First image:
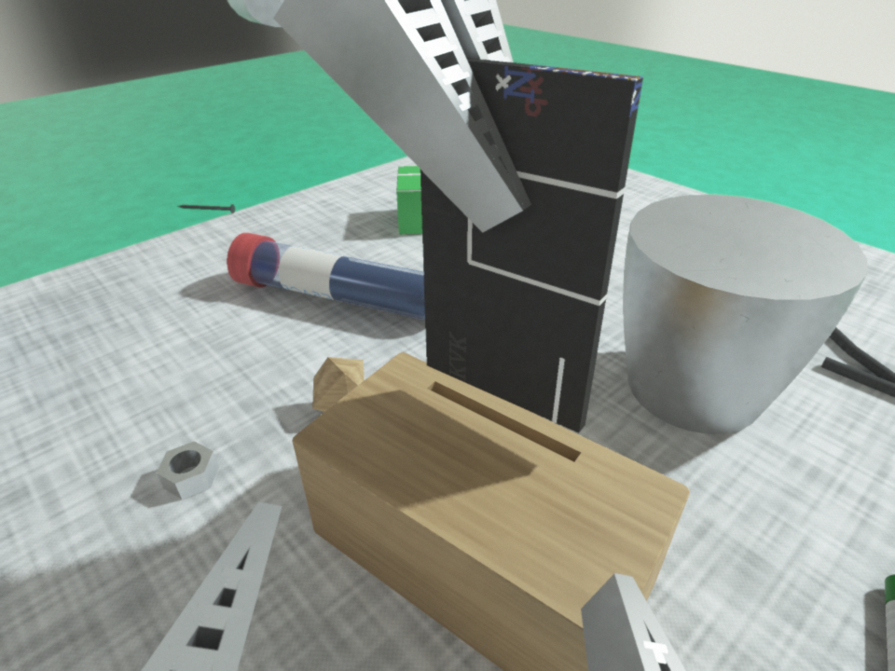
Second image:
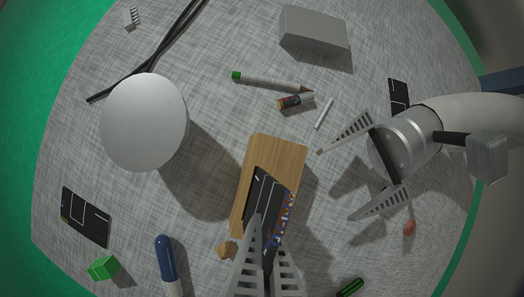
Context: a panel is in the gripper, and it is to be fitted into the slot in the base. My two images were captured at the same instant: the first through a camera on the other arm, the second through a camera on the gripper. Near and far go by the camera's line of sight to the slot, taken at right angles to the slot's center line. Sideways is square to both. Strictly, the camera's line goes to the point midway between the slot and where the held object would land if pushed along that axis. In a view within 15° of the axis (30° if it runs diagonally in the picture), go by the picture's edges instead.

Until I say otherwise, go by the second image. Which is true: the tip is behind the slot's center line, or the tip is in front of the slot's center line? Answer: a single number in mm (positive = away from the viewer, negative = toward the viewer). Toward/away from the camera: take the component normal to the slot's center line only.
0.1
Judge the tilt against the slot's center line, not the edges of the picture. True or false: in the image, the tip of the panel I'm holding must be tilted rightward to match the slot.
False
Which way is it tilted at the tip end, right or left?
right
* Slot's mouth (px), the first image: (499,418)
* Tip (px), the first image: (500,393)
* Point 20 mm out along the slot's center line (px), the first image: (502,374)
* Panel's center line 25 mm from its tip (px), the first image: (504,330)
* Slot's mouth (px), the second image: (250,194)
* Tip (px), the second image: (252,197)
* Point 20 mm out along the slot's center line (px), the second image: (253,199)
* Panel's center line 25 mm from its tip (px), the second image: (254,204)
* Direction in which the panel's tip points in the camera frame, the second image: [-0.15, -0.02, 0.99]
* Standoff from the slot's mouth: 11.5 mm
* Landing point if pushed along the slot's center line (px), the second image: (250,194)
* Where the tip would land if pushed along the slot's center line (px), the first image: (499,418)
